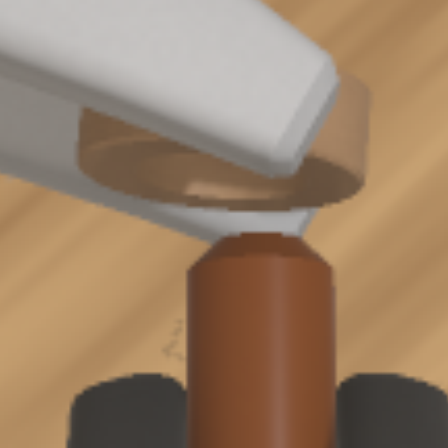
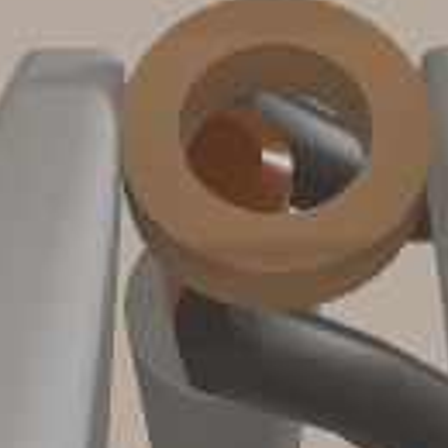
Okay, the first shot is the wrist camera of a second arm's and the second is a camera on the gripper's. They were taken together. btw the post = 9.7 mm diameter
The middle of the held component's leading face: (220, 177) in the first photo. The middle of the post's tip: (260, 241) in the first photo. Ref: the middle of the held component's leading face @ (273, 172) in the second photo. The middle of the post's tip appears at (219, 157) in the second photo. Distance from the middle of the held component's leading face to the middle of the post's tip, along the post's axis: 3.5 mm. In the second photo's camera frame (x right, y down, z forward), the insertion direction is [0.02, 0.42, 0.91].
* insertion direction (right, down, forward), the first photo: [0.01, 0.96, -0.27]
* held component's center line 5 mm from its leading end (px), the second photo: (275, 134)
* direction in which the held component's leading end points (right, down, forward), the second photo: [0.02, 0.49, 0.87]
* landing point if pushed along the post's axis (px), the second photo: (272, 193)
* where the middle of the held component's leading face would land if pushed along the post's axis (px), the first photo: (220, 230)
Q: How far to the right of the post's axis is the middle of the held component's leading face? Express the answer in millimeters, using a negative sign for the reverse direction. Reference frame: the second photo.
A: 3.5
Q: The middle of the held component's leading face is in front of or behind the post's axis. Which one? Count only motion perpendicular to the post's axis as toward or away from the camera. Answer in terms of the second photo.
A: in front
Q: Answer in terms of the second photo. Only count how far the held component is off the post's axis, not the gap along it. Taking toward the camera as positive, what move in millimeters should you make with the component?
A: -2.5 mm
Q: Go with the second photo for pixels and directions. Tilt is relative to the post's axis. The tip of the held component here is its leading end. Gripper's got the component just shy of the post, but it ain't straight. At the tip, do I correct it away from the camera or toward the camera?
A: Away
